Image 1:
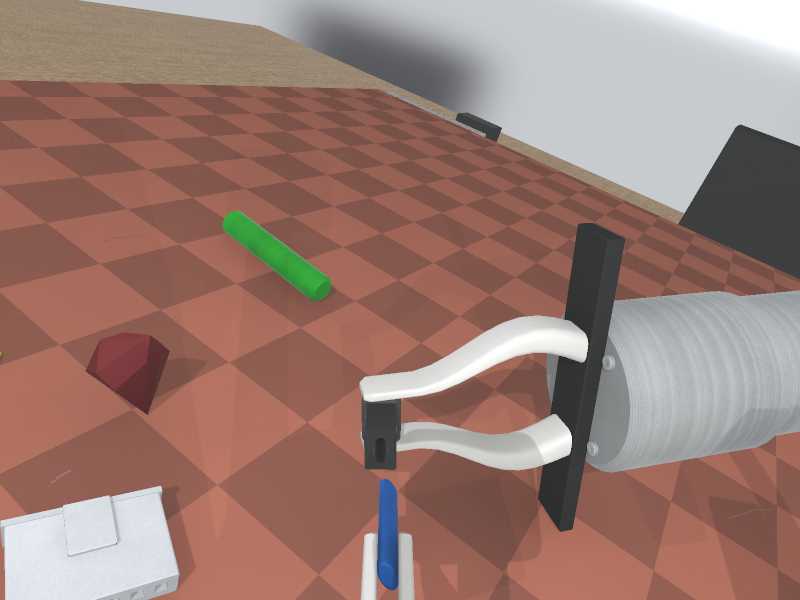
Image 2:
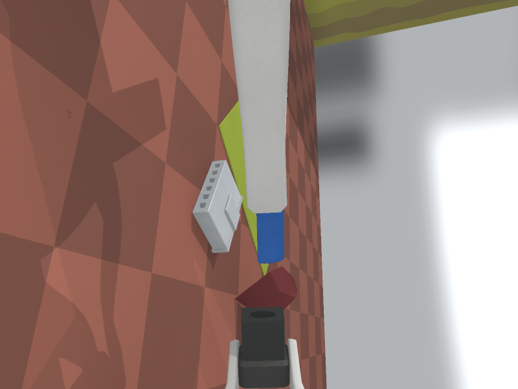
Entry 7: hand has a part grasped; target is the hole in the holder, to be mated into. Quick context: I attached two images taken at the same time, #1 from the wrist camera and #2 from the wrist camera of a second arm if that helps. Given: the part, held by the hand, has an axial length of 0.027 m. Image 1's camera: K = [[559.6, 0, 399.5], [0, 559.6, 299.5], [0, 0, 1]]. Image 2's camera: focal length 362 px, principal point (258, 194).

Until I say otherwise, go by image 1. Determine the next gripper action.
Roll the part 18° clockwise, as seen from its tail end. Move the part 2 mm left and 3 mm farther from the camera. Then slide it straight in.
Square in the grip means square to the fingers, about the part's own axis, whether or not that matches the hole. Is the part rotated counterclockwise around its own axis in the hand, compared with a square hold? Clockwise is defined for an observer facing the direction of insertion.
Yes
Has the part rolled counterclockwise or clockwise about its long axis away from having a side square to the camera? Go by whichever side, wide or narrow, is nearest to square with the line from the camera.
Counterclockwise
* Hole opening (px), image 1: (380, 450)
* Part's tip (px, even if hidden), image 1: (388, 490)
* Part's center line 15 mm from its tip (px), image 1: (388, 535)
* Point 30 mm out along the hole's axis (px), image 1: (378, 529)
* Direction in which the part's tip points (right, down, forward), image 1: [-0.01, -0.40, 0.92]
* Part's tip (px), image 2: (271, 261)
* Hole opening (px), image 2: (262, 314)
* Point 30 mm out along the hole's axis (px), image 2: (260, 228)
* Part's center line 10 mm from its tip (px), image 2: (270, 230)
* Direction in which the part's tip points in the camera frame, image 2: [0.02, 0.98, 0.21]
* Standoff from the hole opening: 20 mm
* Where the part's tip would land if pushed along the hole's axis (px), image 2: (272, 318)
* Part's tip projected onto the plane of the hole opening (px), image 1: (389, 441)
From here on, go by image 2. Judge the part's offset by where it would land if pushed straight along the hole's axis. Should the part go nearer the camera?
No
